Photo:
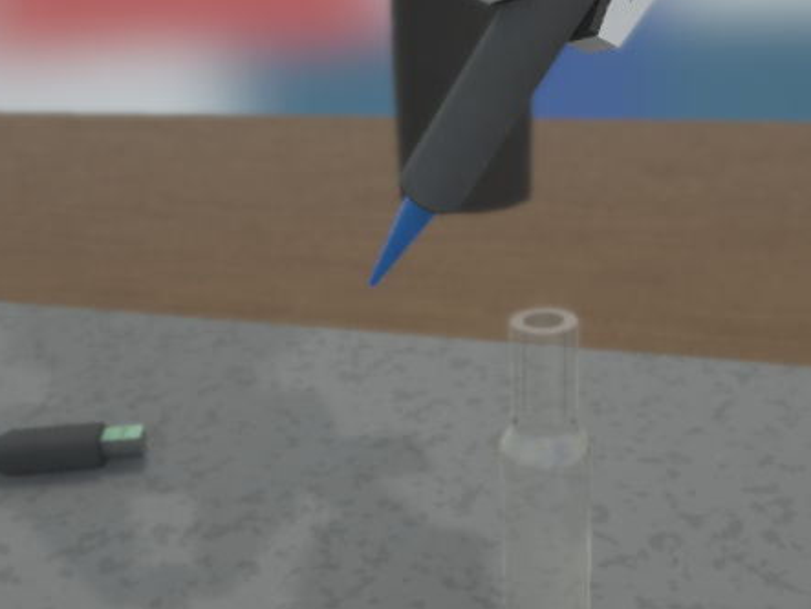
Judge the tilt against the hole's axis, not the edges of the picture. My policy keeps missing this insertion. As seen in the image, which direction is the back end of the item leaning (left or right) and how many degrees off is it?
Right, 32 degrees

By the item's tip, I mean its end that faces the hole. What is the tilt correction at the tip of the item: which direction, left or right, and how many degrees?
Right, 32°

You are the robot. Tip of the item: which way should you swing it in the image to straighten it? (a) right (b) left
a

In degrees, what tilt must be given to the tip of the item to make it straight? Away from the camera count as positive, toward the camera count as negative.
-14°

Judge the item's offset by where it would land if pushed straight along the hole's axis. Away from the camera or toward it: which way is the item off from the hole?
toward

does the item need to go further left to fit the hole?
no
